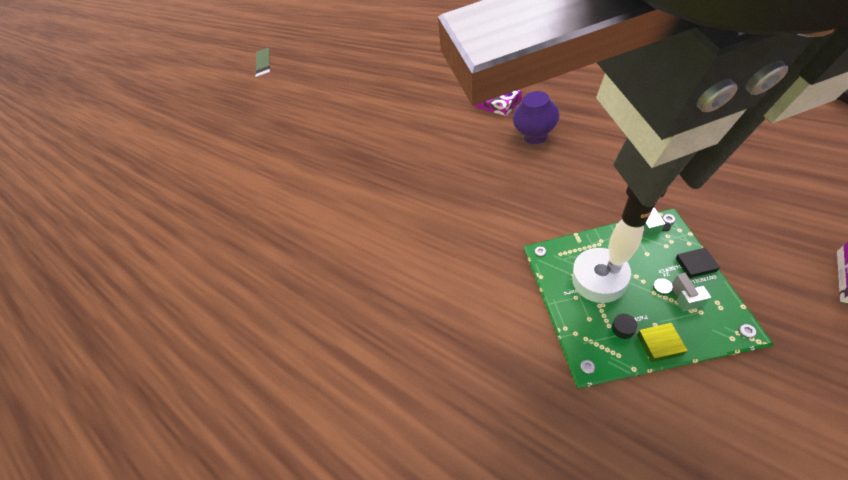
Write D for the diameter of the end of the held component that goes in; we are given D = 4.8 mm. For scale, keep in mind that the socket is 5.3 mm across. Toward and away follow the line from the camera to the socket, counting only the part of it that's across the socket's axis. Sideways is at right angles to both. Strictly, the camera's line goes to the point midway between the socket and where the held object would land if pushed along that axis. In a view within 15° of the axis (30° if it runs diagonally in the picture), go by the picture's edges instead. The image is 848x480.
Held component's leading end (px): (612, 269)
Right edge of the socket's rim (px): (609, 272)
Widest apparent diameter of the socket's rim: 16 px
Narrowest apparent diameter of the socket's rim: 12 px
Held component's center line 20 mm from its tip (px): (626, 237)
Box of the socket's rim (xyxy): [593, 263, 609, 276]
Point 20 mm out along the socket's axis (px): (610, 238)
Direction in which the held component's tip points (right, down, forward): [0.17, 0.58, 0.79]
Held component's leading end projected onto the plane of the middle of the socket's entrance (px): (612, 269)
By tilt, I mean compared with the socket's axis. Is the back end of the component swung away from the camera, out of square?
Yes
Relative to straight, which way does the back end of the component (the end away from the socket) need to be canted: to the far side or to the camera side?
Camera side
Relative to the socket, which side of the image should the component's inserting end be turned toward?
Right
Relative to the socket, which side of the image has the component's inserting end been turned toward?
Left
